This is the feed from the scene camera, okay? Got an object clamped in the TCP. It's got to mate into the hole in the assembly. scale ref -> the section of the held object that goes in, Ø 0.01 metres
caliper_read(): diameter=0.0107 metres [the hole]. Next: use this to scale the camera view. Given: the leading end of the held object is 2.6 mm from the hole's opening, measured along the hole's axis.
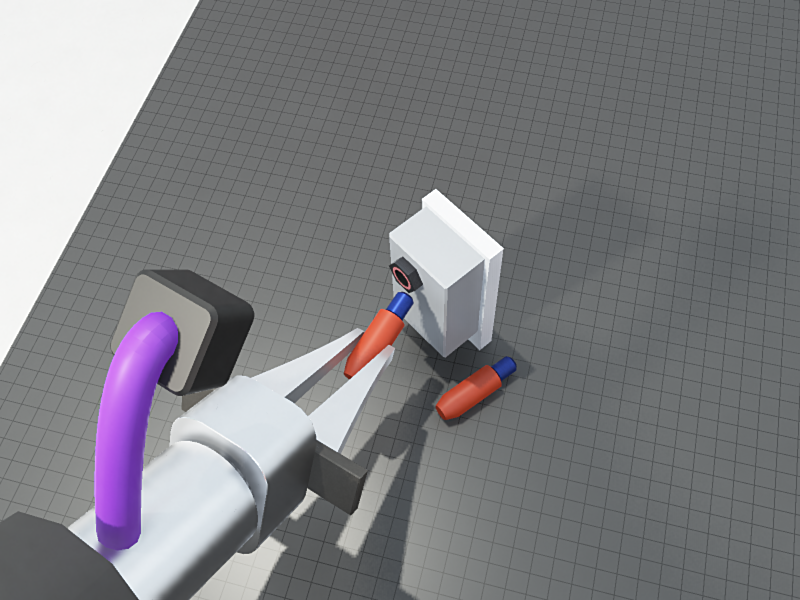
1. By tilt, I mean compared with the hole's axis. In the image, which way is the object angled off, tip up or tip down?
Tip up
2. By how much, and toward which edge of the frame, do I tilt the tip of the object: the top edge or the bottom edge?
18° toward the bottom edge
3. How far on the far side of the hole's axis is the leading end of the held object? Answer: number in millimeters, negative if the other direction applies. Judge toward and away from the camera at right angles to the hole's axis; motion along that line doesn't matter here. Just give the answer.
2.7
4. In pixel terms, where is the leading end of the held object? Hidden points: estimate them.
(406, 295)
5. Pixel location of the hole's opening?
(401, 278)
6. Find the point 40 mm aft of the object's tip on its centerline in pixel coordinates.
(363, 360)
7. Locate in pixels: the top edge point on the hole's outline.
(395, 269)
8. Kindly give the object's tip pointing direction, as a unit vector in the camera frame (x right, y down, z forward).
[0.53, -0.79, 0.32]
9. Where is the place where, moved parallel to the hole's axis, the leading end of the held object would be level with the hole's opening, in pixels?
(410, 292)
